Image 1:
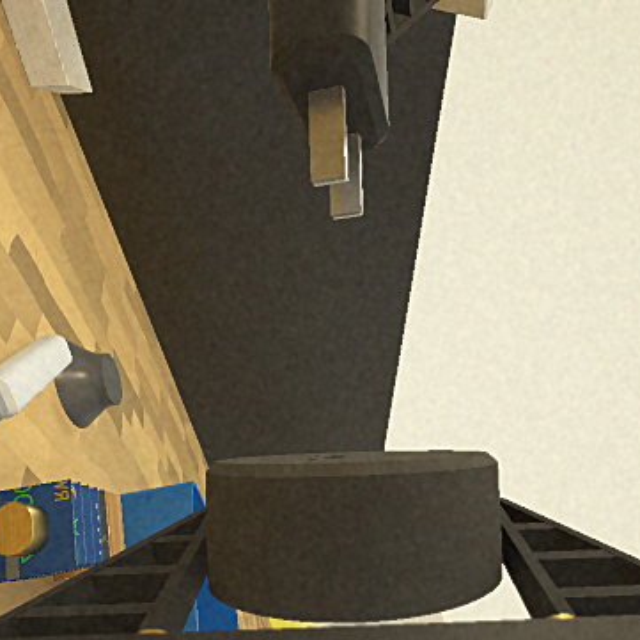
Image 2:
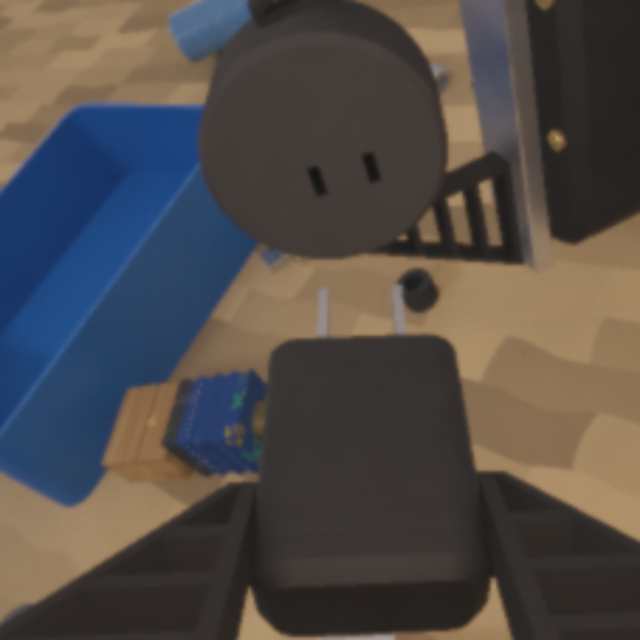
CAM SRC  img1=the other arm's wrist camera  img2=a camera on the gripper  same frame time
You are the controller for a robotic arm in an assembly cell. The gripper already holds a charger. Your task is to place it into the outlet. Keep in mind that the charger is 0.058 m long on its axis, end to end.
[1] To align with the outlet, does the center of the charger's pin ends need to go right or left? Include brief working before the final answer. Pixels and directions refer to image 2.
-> Tip at (360, 299), outlet at (344, 174)
Gap along the axis ≈ 48.0 mm
Pushed straight in, it lands at (354, 159)
Its miss has a component of 10.8 px right
Scale that way ≈ 4.46 px/mm
Offset = 10.8 / 4.46 = 2.4 mm
Answer: left
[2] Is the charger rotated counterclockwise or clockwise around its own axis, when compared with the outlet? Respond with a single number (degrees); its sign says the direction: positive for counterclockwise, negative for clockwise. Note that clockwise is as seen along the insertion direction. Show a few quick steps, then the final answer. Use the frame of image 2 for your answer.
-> Across its tip, its midline runs from (320, 300) to (400, 297)
Matched to the outlet, that would run from (321, 308) to (399, 290)
So it's rolled about 13° clockwise
Answer: -13
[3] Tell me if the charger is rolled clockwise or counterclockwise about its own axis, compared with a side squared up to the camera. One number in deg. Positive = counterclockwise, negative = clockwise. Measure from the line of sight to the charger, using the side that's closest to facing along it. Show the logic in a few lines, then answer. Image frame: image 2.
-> Across its tip, its midline runs from (320, 300) to (400, 297)
Square to the camera, that would run from (320, 300) to (400, 297)
So it's rolled about 0°
Answer: 0
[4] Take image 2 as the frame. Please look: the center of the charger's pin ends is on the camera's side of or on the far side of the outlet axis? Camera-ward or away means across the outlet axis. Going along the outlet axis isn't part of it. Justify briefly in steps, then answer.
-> Image 2: tip at (360, 299), outlet at (344, 174)
Image 1: tip at (338, 201), outlet at (331, 456)
Let g be the gap along the axis, d the offset away from image 2's camera, and s the offset to the right in image 2
s ≈ 2.4 mm
In image 2 it looks 21.3 mm out along the axis: 0.51 g + 0.86 d - 0.01 s = 21.3
In image 1 it looks 47.8 mm out along the axis: 1.0 g + 0.01 d - 0.04 s = 47.8
Solving: g = 47.9 mm, d = -3.6 mm
Answer: camera's side
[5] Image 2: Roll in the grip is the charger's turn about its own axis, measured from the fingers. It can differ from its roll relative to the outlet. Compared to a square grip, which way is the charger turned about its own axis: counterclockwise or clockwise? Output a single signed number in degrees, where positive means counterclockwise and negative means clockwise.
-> 0
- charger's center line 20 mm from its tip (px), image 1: (335, 96)
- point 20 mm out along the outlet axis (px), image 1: (328, 353)
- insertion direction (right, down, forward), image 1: [0.03, 1.00, -0.03]
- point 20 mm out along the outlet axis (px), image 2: (345, 225)
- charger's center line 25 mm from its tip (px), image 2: (364, 406)
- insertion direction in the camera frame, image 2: [-0.03, -0.71, 0.71]
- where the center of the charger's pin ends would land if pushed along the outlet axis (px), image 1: (347, 457)
